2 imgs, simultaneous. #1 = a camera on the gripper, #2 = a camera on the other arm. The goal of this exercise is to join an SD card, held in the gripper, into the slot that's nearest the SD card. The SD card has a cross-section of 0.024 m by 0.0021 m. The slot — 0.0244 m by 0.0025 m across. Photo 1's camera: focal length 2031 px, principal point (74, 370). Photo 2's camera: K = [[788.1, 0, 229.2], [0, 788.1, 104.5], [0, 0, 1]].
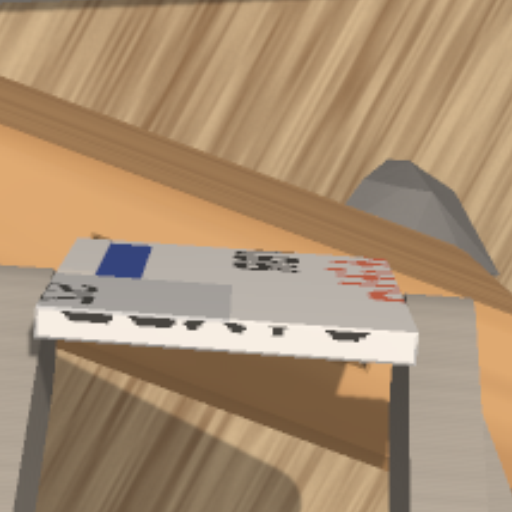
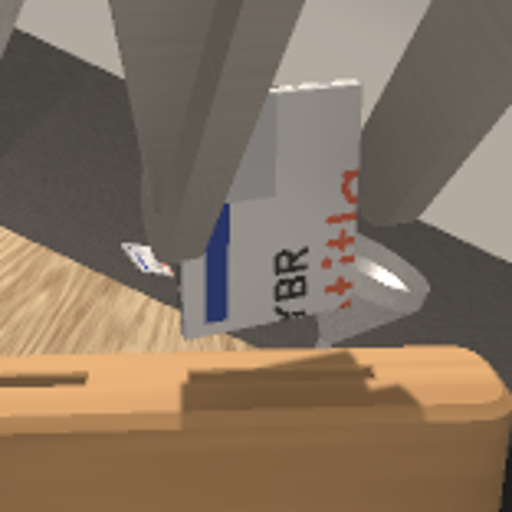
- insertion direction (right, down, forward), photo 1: [0.06, -0.18, 0.98]
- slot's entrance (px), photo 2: (282, 373)
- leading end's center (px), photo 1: (230, 261)
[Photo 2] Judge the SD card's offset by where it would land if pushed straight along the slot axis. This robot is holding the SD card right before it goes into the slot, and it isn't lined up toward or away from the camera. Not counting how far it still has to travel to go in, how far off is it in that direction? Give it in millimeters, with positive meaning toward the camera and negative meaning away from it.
-3.6 mm
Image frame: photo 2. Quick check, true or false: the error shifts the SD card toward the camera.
False
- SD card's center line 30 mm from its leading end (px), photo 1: (225, 330)
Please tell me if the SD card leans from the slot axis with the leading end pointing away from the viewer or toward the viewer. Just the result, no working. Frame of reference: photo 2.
away
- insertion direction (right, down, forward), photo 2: [-0.02, 0.97, 0.26]
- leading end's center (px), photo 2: (268, 319)
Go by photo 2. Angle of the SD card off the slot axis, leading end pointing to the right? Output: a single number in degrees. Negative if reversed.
1
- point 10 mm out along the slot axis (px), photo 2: (284, 305)
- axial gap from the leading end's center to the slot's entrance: 5.7 mm
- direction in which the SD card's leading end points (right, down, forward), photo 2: [0.00, 0.96, 0.29]
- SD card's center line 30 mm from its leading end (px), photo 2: (272, 105)
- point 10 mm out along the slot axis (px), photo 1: (231, 322)
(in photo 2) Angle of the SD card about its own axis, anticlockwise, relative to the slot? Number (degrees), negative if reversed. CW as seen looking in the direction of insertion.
17
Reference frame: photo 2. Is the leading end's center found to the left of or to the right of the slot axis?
left
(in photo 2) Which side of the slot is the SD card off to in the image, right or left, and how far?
Left, 2.1 mm
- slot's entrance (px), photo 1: (229, 303)
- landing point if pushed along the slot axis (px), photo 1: (229, 252)
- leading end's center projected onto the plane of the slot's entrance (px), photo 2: (266, 357)
